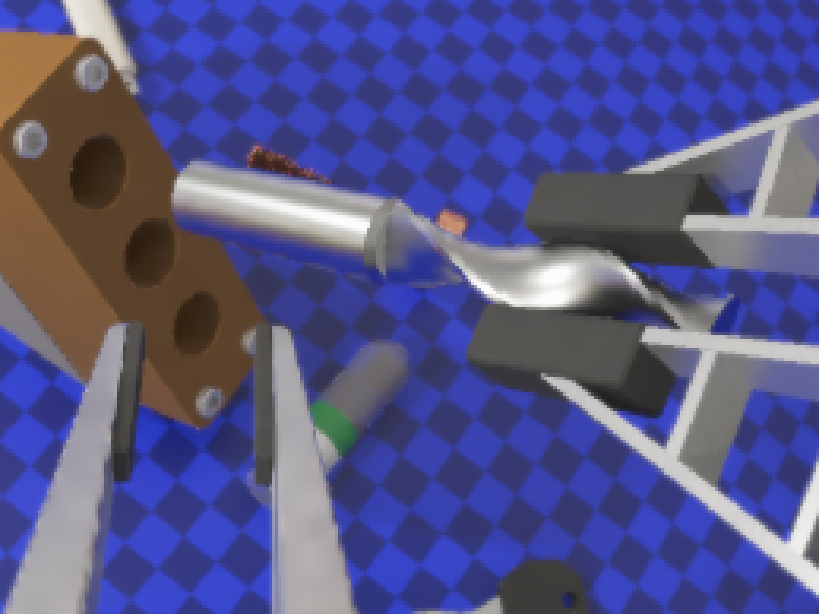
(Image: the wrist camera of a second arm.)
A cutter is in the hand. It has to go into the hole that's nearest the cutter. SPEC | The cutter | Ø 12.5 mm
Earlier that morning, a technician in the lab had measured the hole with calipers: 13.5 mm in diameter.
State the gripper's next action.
It's lined up and straight, so push it straight in.
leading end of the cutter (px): [194, 195]
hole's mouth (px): [100, 173]
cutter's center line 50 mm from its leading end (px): [451, 256]
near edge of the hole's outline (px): [72, 167]
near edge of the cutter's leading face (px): [173, 190]
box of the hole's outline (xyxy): [71, 137, 127, 210]
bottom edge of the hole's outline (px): [91, 210]
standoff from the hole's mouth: 24.0 mm
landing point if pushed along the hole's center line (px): [99, 173]
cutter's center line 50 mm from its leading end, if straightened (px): [451, 256]
